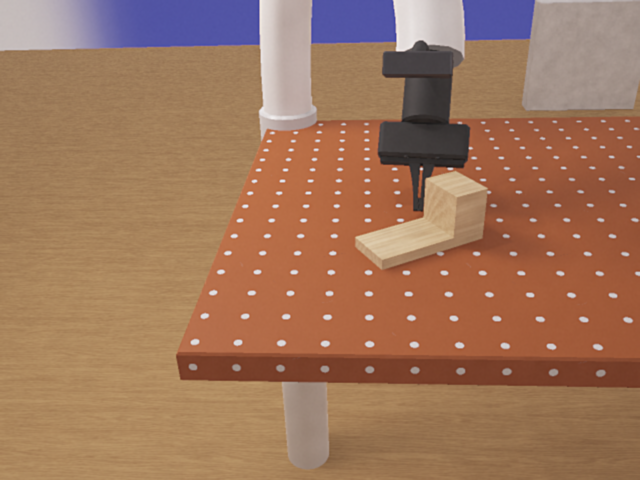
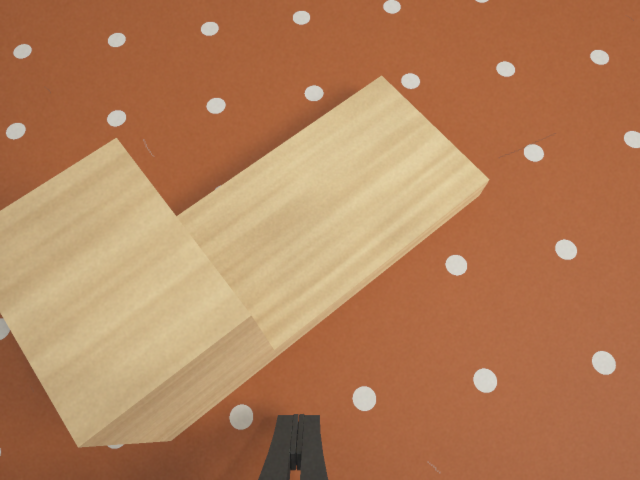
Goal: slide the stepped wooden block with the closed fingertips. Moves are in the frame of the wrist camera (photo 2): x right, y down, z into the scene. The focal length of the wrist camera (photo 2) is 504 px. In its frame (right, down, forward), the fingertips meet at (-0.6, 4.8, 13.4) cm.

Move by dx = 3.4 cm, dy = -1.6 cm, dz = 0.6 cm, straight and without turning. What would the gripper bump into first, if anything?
Nothing

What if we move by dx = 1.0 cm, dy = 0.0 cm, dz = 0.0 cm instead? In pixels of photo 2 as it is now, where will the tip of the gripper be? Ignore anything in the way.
(337, 421)
